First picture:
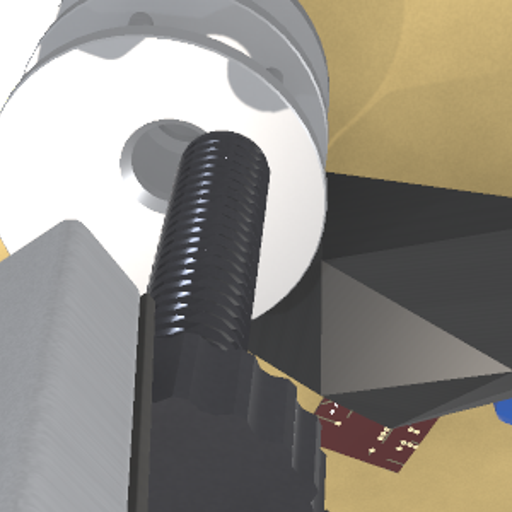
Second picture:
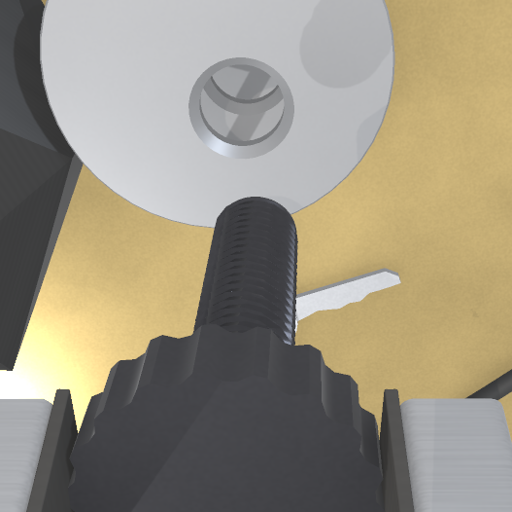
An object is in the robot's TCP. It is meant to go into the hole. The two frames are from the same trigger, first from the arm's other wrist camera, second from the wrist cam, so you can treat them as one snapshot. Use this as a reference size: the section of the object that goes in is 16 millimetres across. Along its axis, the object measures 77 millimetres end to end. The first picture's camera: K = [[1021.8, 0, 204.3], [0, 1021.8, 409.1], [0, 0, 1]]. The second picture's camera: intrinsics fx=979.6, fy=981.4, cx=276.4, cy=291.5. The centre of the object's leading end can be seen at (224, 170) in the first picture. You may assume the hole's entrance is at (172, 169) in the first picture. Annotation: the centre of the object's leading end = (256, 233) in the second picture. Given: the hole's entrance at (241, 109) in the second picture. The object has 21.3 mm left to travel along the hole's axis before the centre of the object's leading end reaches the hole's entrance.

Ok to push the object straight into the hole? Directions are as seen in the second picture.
Not yet. Shift the object 4.9 mm left and 16.2 mm closer to the camera. Then push it straight in.
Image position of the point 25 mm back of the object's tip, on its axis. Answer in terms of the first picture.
(208, 255)
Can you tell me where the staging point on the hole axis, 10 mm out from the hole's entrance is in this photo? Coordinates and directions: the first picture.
(166, 195)
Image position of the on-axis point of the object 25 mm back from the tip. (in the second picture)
(248, 297)
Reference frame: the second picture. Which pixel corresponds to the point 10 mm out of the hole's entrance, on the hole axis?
(239, 127)
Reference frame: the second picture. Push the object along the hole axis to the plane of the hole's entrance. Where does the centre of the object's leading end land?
(259, 186)
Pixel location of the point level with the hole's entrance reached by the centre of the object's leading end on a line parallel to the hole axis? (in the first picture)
(234, 113)
